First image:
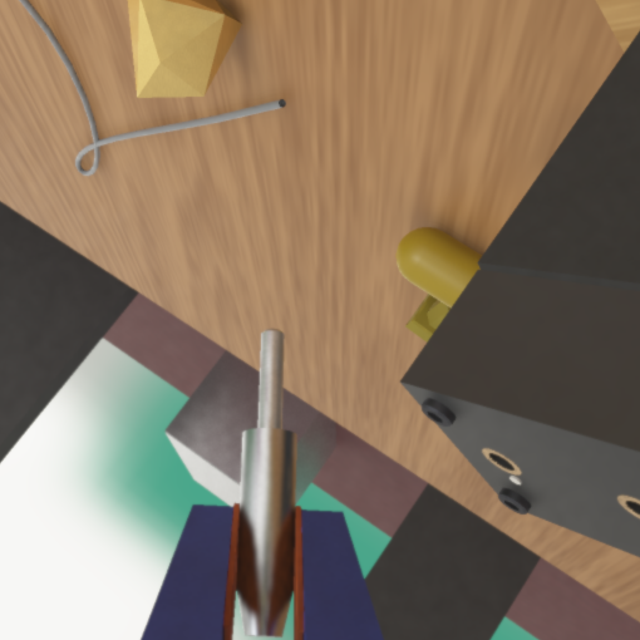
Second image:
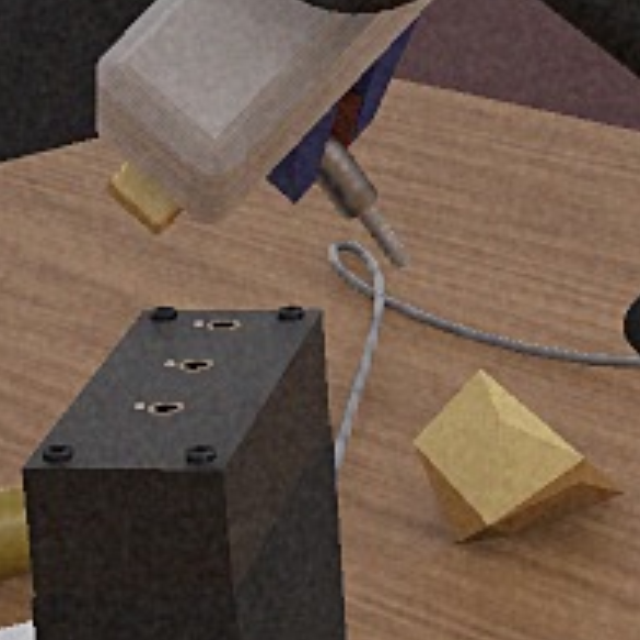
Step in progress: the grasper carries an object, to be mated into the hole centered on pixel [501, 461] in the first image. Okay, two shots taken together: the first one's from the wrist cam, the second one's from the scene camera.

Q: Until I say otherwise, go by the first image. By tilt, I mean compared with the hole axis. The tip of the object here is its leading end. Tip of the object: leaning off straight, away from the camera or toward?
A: Away

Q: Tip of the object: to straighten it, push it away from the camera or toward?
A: Toward

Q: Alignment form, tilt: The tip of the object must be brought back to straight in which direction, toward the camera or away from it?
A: The tip must be brought back 2° toward the camera.

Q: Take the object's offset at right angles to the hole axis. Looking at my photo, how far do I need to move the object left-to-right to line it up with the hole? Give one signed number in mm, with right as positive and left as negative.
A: +42.8 mm

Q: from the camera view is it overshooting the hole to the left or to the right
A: to the left

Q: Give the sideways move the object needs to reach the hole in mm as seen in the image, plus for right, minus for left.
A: +42.8 mm

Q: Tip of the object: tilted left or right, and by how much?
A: Left by 34°
